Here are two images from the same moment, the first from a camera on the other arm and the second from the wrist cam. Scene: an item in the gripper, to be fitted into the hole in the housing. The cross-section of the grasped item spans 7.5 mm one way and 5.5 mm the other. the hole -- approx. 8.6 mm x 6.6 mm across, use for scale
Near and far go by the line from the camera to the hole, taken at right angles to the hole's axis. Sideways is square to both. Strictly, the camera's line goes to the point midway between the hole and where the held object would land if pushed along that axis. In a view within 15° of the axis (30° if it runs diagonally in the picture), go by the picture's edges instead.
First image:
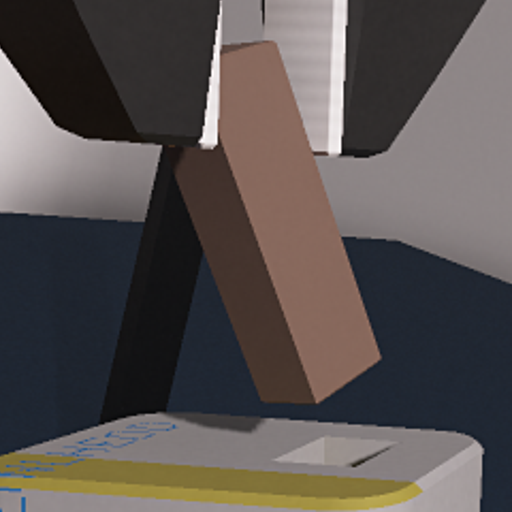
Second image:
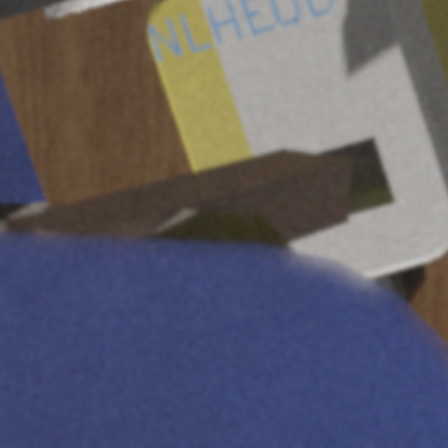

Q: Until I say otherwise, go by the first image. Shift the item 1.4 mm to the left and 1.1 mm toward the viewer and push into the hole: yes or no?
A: No. That move goes the wrong way. Tilt the item's back end 18° to the right and 12° away from the viewer, pivoting on its leading end. Roll it 18° anticlockwise, as seen from its back end. Move the item 1.4 mm to the right and 1.1 mm toward the viewer. Then push it straight in.
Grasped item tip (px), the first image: (323, 381)
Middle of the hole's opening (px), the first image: (339, 450)
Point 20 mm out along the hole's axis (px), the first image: (349, 205)
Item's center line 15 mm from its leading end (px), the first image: (262, 209)
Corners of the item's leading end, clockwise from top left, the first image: (262, 403), (329, 359), (382, 360), (317, 406)
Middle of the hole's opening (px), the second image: (341, 182)
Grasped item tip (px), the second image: (317, 184)
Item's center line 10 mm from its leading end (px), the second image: (231, 210)
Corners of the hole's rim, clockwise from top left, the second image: (286, 161), (374, 136), (396, 202), (309, 227)
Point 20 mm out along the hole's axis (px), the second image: (249, 271)
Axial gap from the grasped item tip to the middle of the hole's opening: 5.5 mm
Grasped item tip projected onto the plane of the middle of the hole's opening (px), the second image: (340, 163)
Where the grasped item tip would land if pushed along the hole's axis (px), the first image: (321, 448)
